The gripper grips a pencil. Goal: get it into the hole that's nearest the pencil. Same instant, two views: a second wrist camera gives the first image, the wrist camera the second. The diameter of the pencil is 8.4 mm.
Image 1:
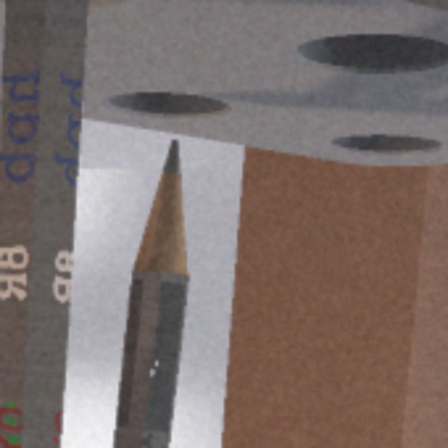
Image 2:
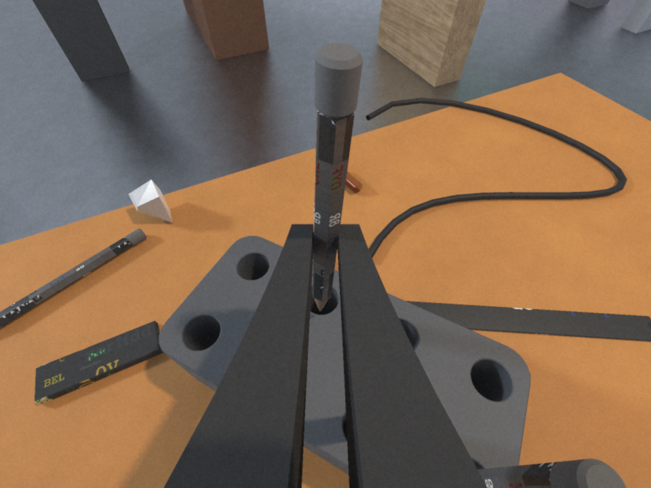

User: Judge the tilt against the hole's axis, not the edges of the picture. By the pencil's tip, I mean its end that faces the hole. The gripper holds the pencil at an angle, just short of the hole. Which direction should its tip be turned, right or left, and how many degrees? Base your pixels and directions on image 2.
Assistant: Right, 2 degrees

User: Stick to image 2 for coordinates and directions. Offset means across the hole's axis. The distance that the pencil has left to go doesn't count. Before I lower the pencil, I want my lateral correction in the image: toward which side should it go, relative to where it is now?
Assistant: The right.

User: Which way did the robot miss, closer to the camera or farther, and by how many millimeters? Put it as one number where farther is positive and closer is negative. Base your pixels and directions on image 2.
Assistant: -8.8 mm

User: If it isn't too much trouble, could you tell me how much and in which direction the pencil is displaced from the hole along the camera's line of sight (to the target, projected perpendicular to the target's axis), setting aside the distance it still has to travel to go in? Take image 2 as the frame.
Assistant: 8.8 mm toward the camera

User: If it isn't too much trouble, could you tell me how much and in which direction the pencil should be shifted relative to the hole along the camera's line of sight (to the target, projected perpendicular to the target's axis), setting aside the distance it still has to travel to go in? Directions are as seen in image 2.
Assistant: 8.8 mm away from the camera
